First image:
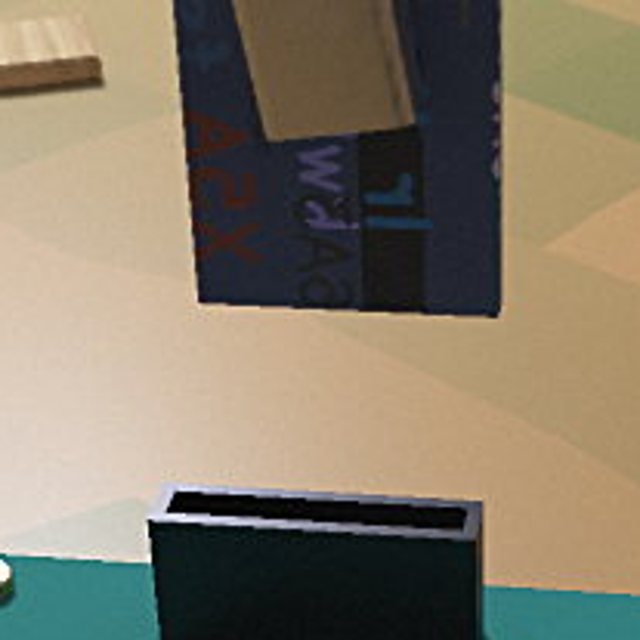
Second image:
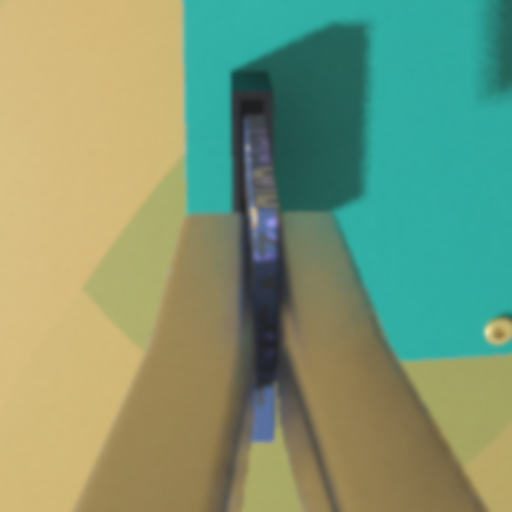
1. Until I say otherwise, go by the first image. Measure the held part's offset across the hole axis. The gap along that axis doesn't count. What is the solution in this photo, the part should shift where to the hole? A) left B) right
A
